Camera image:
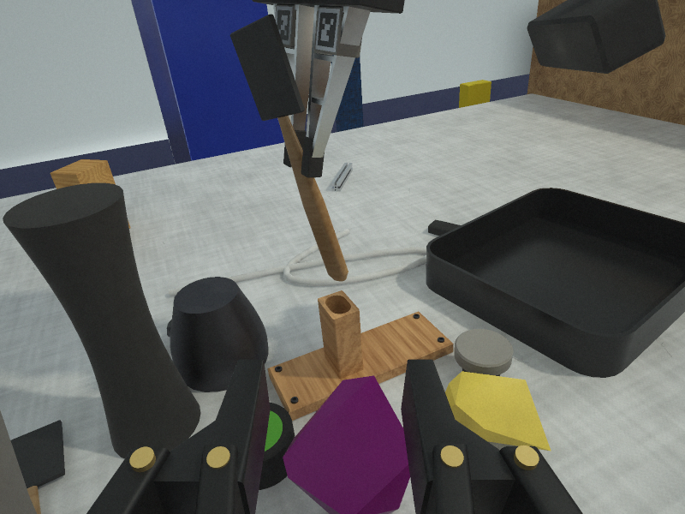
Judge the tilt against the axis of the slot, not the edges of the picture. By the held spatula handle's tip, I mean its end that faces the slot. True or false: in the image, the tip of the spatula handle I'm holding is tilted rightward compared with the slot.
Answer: True
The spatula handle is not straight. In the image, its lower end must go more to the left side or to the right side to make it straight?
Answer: left
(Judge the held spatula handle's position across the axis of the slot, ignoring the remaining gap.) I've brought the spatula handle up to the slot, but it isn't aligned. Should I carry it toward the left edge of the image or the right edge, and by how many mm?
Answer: The left edge, 3 mm
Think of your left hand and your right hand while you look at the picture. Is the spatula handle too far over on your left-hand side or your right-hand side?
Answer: It's too far over on the right-hand side.
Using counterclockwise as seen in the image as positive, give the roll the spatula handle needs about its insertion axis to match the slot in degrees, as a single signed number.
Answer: -23
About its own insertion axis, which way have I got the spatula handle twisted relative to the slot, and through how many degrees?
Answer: Counterclockwise, through 23 degrees.
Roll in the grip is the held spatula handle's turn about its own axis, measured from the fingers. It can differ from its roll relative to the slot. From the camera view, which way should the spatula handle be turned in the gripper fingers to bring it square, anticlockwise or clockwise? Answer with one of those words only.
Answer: clockwise
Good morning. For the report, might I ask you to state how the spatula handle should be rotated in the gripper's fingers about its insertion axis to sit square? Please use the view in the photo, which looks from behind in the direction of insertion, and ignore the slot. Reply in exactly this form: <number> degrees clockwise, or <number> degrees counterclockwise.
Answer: 16 degrees clockwise
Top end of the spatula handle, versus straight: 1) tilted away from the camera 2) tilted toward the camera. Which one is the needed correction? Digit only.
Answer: 2
